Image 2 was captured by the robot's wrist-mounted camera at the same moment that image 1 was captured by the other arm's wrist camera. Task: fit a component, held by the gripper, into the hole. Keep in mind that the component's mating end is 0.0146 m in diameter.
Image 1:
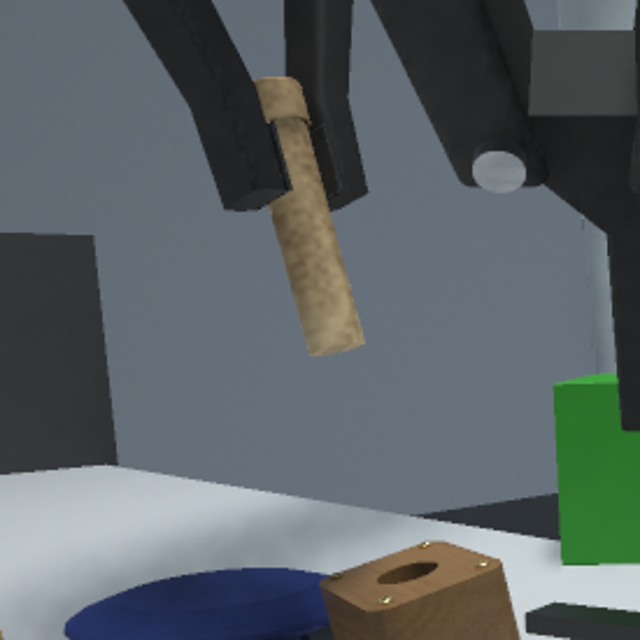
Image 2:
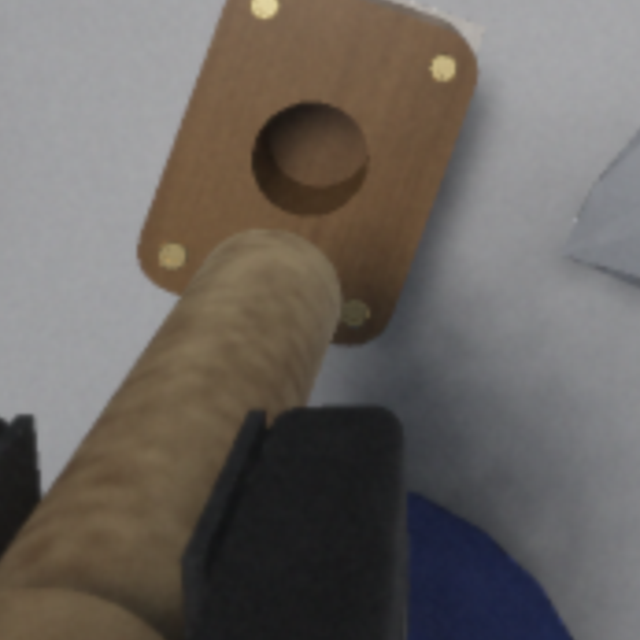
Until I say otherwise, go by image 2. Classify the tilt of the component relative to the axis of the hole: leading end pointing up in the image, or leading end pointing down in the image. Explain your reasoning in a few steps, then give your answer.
Leading end at (268, 298)
30 mm back along its center line: (185, 458)
If it were straight, that would be at (228, 402)
The difference has a component of 56.1 px down in the image
At about 12.9 px/mm, that's 56.1 / 12.9 = 4.3 mm
Its back end leans asin(4.3 / 30) = 8° that way, so its leading end points up in the image
Answer: up
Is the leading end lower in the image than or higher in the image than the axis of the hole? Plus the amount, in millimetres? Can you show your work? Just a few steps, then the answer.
Leading end at (268, 298), hole at (310, 159)
Gap along the axis ≈ 62.0 mm
Pushed straight in, it lands at (311, 185)
Its miss has a component of 26.6 px down in the image
Scale that way ≈ 6.78 px/mm
Offset = 26.6 / 6.78 = 3.9 mm
Answer: lower, 3.9 mm
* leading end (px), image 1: (337, 349)
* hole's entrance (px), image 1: (407, 572)
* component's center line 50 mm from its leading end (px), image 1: (285, 158)
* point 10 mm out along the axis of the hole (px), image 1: (398, 538)
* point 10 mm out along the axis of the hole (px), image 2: (305, 170)
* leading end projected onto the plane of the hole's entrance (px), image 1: (397, 572)
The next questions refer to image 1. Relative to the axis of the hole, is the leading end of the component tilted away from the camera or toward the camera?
toward
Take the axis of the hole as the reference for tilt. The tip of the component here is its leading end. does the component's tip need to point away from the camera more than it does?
yes
